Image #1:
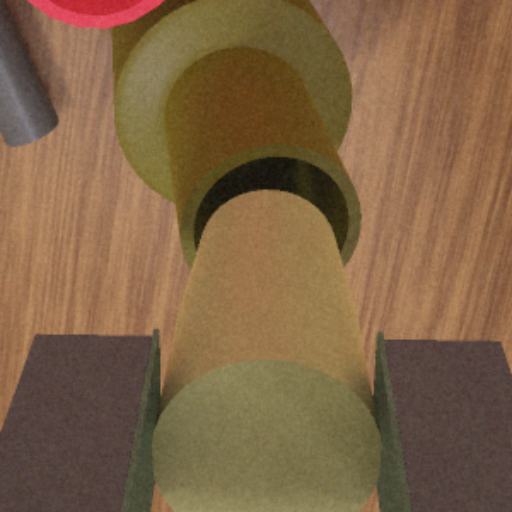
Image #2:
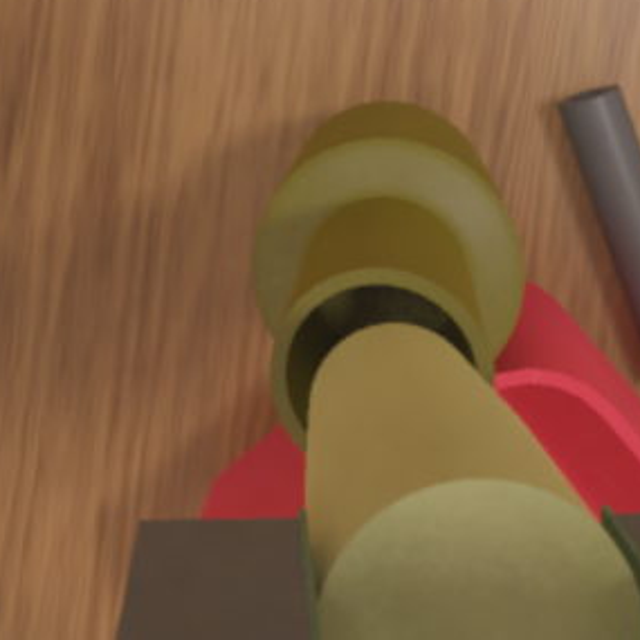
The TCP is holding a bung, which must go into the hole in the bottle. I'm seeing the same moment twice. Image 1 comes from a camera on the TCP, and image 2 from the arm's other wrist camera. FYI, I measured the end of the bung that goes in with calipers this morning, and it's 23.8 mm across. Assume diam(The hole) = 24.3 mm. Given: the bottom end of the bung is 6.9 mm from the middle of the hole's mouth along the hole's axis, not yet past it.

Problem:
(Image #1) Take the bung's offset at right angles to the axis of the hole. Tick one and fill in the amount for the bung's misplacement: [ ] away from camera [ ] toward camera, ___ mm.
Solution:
Toward camera, 0.9 mm
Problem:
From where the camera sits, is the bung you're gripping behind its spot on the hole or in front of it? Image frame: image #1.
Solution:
In front
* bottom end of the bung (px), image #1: (268, 250)
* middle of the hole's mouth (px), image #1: (272, 228)
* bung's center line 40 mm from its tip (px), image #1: (266, 450)
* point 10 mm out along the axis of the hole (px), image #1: (282, 263)
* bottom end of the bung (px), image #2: (393, 406)
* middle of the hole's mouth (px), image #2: (380, 378)
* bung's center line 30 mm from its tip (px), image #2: (448, 556)
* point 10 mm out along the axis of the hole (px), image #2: (379, 414)
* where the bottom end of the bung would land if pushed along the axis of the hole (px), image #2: (394, 382)
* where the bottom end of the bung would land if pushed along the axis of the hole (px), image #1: (261, 226)
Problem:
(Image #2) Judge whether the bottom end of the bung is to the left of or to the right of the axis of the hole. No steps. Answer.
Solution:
right
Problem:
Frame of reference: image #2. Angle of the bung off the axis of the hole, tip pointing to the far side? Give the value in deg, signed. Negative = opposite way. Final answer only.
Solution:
1
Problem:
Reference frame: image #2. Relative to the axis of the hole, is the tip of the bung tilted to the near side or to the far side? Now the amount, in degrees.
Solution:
far side, 1°
